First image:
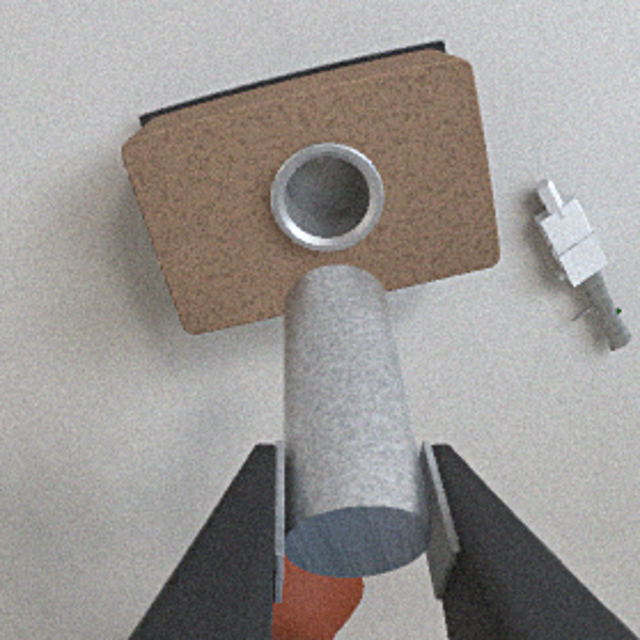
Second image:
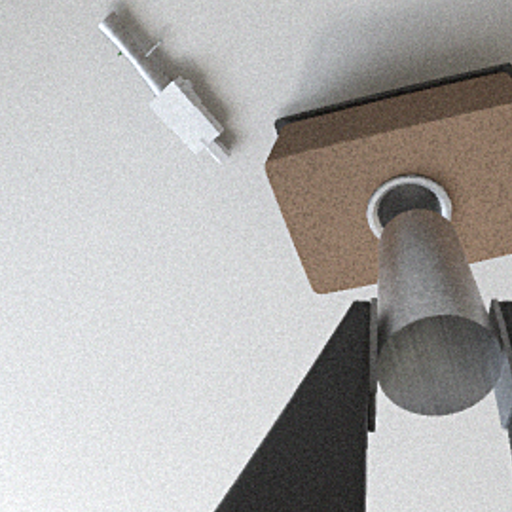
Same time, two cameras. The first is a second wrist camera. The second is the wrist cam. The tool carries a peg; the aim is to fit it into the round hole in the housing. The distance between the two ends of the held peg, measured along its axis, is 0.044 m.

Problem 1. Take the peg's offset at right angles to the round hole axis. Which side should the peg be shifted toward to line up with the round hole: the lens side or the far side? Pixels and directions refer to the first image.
the lens side
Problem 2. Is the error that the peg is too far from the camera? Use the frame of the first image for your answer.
Yes
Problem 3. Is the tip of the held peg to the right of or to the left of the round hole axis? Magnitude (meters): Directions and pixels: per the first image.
0.0019 m left
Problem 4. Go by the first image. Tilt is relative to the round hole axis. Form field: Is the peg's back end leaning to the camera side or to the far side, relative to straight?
The back end leans 11.1° to the far side.
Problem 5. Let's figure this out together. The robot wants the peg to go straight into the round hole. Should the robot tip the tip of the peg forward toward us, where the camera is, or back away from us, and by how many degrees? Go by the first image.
Back away from us, 11.1 degrees.
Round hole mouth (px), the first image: [327, 200]
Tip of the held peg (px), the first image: [336, 307]
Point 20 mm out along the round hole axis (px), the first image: [334, 234]
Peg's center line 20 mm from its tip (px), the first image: [344, 395]
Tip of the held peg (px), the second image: [418, 247]
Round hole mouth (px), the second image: [409, 214]
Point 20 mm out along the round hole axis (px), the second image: [414, 256]
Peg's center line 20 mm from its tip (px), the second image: [426, 289]
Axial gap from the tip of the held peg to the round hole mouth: 0.0301 m
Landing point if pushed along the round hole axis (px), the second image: [411, 184]
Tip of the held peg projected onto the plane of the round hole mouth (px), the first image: [326, 241]
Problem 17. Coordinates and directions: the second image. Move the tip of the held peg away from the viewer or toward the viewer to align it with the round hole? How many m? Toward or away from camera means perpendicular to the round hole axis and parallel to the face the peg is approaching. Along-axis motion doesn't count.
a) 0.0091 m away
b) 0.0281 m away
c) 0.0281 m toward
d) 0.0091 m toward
a
